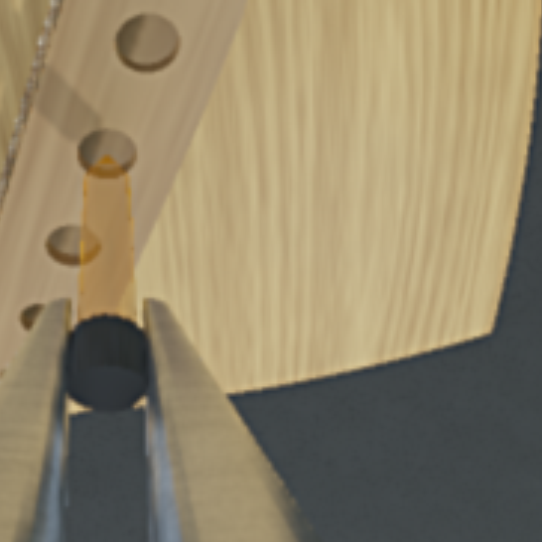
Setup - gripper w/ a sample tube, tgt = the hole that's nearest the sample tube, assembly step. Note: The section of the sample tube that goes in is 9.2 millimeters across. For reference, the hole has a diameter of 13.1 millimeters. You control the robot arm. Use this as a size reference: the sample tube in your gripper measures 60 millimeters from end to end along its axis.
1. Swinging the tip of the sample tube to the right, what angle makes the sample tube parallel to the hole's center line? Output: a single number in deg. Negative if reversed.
0
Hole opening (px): (107, 154)
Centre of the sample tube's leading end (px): (106, 159)
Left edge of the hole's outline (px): (76, 154)
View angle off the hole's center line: 33°
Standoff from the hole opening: 3.3 mm
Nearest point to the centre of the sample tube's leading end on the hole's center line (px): (107, 162)
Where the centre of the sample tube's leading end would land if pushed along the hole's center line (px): (106, 151)
